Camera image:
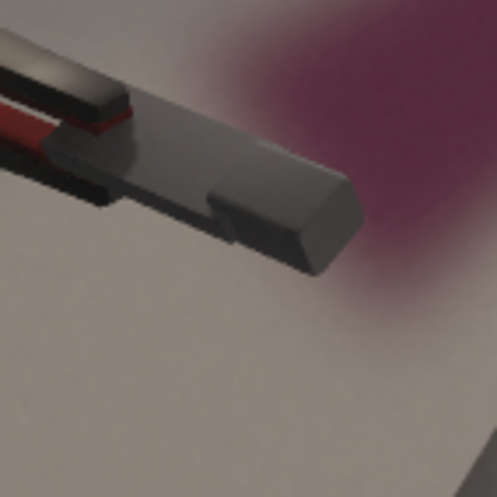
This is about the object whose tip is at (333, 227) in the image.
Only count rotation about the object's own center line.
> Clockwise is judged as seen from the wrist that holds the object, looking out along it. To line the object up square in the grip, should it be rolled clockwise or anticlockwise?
anticlockwise
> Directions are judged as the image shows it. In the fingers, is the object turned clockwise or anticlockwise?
anticlockwise
